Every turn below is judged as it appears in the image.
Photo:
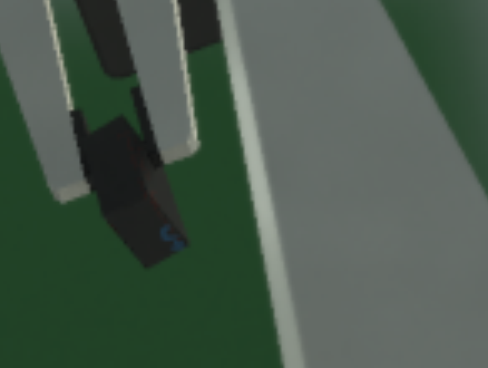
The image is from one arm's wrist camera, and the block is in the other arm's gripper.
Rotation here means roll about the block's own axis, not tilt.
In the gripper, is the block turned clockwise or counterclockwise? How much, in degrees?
10.6° counterclockwise

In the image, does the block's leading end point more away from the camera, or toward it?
Toward
